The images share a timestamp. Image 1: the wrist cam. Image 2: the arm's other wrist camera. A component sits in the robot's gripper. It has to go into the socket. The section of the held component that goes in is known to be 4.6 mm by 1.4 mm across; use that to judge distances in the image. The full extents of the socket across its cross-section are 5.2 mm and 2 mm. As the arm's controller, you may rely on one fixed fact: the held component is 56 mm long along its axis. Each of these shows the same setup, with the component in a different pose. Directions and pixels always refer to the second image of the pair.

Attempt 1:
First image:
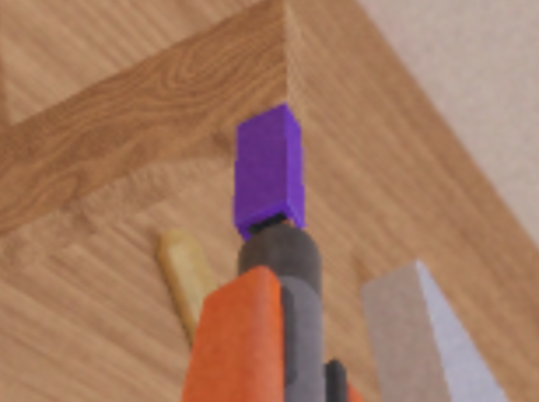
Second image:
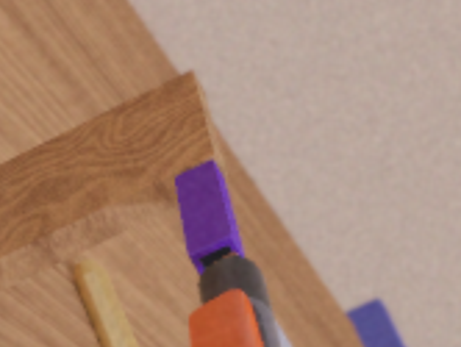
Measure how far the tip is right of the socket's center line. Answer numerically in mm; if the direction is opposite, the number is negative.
1
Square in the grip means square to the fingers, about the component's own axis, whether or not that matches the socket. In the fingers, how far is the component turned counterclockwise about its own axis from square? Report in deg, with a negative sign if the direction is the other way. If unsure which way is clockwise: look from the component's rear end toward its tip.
0
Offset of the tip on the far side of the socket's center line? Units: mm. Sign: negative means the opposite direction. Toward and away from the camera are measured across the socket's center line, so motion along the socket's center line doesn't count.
0
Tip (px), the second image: (225, 259)
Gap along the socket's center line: 1 mm

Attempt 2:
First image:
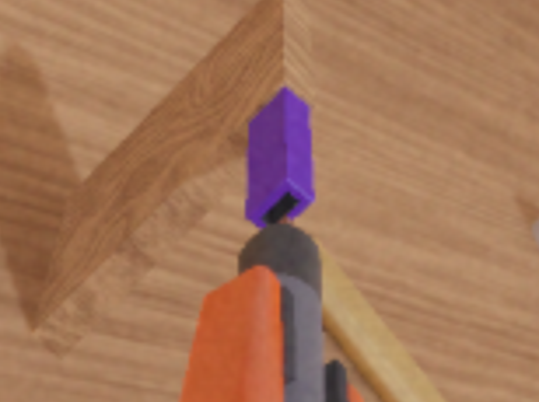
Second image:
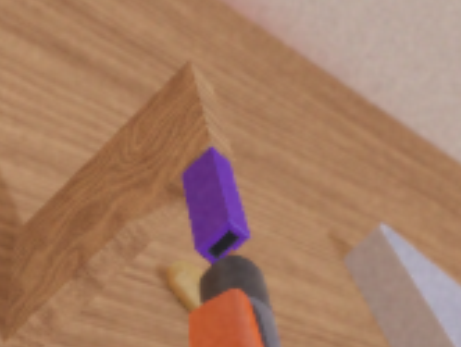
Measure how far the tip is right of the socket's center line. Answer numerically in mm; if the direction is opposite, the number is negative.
0
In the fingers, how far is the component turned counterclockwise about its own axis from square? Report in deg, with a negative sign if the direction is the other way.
15
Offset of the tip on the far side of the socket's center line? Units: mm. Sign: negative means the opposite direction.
0
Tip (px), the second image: (225, 259)
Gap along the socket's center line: 5 mm

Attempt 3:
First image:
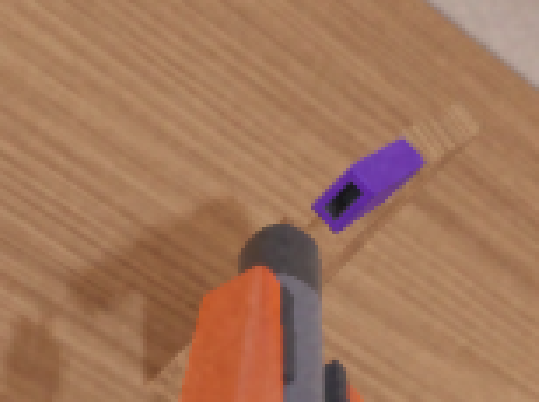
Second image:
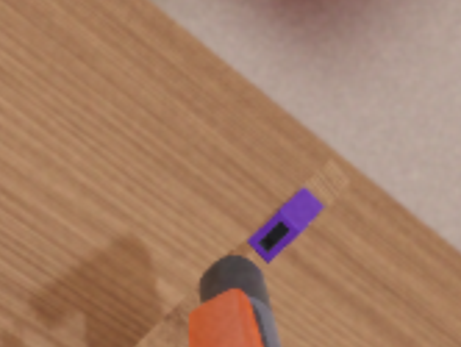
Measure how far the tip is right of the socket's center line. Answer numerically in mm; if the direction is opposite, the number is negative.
-7
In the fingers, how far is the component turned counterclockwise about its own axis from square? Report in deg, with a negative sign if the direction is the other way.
16
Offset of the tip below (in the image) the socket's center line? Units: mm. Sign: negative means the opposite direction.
3
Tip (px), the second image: (225, 259)
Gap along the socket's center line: 7 mm
